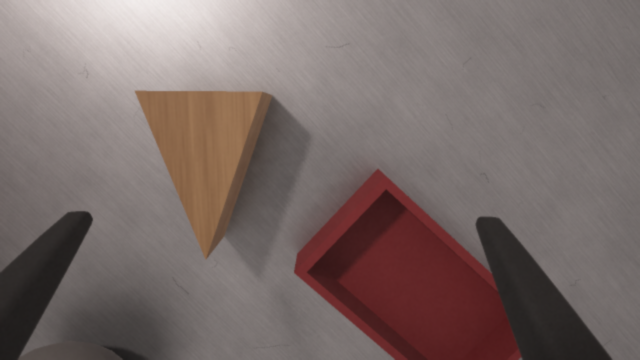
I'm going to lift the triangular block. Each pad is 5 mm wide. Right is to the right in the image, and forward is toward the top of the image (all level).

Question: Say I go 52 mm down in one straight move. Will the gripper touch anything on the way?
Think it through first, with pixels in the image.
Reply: Path of the gripper's tip: (284, 218) to (295, 185)
Height above the table: 84 mm to 32 mm
Nothing is in the way.
Answer: No.
